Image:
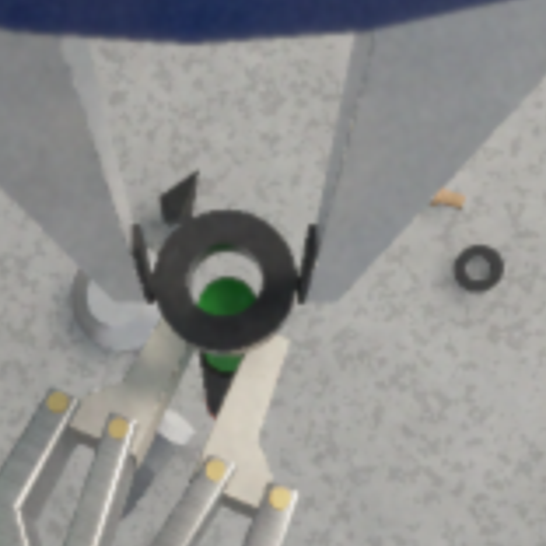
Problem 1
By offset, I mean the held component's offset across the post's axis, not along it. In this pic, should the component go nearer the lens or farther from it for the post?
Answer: Nearer
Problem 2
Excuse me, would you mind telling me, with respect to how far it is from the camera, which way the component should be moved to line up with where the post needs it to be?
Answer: Nearer the camera
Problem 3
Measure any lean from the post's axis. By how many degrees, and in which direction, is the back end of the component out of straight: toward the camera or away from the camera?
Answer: 7.6°, toward the camera
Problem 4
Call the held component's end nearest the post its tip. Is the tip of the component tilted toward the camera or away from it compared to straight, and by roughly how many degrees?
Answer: Away from the camera, 7.6°
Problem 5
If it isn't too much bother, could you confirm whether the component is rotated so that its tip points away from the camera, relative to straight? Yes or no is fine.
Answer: Yes
